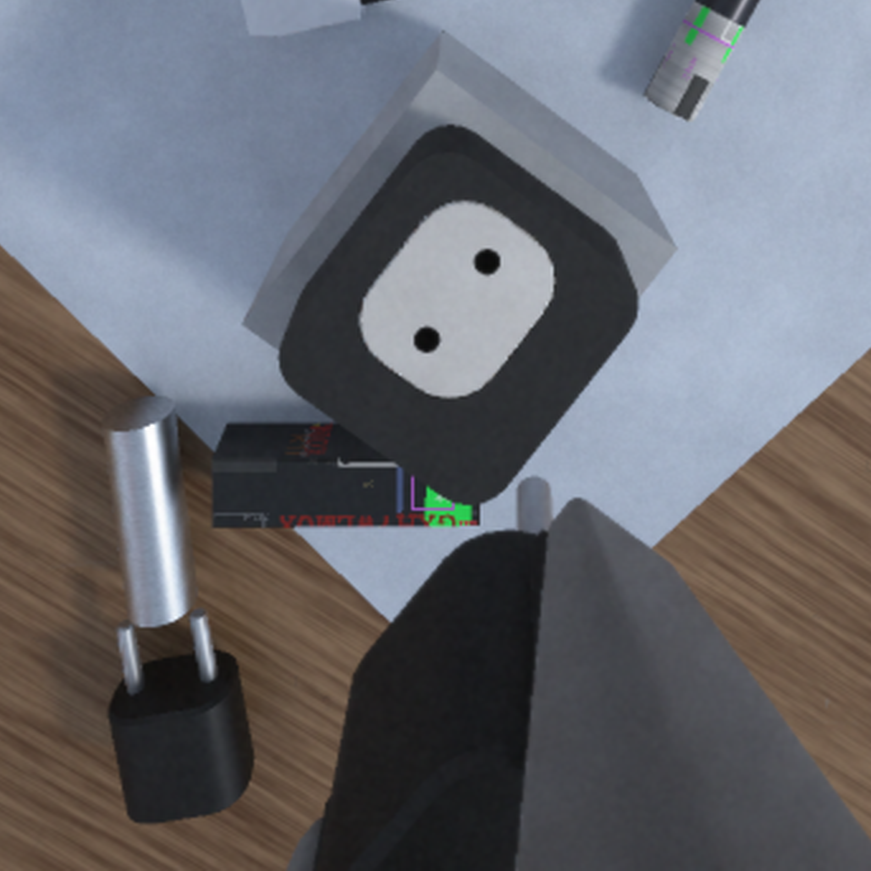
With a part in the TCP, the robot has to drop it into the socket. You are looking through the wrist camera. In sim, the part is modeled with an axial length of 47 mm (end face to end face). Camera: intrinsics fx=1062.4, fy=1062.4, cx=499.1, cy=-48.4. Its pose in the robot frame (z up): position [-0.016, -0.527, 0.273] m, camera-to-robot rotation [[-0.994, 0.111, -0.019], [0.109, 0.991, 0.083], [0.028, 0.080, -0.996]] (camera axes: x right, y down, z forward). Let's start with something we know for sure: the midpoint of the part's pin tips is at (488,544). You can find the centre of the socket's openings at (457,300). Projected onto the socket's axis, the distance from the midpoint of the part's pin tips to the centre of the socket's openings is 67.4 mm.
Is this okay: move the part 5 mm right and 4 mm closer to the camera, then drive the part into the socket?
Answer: No. That move goes the wrong way. Tilt the part's back end 2.2° right and 2.7° closer to the camera, pivoting on its tip. Move the part 5 mm left and 4 mm closer to the camera. Then guide it straight in.
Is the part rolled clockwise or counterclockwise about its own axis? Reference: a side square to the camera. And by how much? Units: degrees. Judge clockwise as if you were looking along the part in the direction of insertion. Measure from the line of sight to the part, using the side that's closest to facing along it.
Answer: Clockwise, 35.7°
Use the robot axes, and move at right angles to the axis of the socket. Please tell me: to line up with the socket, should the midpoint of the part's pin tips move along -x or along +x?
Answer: +x
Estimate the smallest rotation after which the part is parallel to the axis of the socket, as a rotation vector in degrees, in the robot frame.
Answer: [2, -2, 0]
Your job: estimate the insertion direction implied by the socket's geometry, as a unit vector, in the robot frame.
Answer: [0.00, 0.00, -1.00]
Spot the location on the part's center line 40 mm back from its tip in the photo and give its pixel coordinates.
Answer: (479,846)
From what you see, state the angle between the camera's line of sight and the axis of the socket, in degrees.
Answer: 22.8°
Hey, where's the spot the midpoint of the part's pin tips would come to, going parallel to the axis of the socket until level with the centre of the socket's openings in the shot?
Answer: (482,319)
